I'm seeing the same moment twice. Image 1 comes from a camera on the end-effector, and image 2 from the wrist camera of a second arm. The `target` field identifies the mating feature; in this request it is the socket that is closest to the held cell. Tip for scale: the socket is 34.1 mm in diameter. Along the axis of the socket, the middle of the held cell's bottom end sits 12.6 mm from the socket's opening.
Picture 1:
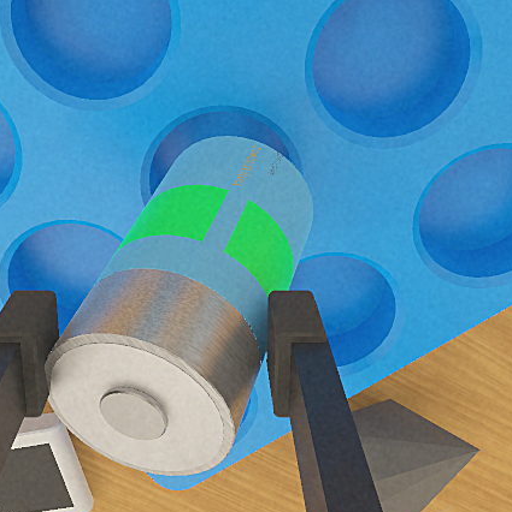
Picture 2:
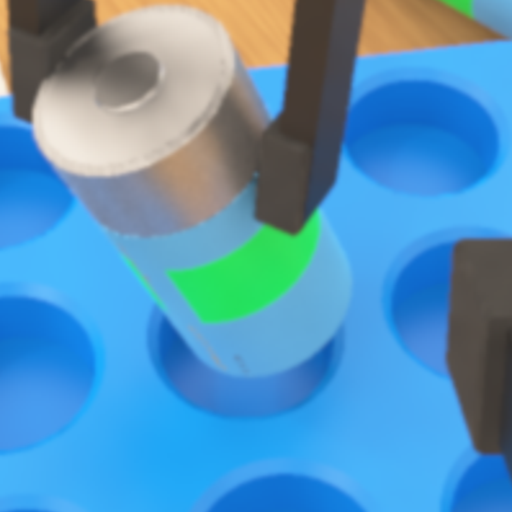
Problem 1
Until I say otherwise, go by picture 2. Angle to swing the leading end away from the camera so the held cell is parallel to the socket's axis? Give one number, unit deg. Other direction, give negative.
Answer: -2
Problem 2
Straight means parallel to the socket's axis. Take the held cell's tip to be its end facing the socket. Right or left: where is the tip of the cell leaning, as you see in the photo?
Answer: right
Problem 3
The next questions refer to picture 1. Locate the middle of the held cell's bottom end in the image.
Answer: [239, 202]
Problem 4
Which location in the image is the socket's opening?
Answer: [221, 185]
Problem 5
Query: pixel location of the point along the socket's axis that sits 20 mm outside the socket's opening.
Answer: [223, 221]
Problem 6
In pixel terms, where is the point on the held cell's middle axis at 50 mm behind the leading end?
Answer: [159, 363]
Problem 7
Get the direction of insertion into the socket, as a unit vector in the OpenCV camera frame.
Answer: [0.00, -0.48, 0.88]
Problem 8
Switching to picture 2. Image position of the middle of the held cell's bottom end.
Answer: [266, 298]
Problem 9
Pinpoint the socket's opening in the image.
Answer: [245, 333]
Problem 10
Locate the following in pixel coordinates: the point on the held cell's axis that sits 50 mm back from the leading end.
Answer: [159, 130]
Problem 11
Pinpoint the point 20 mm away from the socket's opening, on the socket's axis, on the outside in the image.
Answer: [246, 271]
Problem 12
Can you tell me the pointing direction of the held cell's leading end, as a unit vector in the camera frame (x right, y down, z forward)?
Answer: [0.35, 0.57, 0.74]
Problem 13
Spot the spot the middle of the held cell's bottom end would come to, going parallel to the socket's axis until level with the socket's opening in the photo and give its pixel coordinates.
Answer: [265, 336]
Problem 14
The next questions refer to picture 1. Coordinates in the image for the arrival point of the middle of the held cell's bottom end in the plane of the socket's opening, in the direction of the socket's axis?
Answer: [237, 180]
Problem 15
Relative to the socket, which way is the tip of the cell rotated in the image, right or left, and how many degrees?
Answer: Right, 18 degrees
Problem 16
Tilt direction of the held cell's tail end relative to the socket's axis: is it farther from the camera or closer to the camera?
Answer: Farther
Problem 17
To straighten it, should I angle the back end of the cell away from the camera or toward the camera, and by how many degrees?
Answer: Toward the camera, 10 degrees
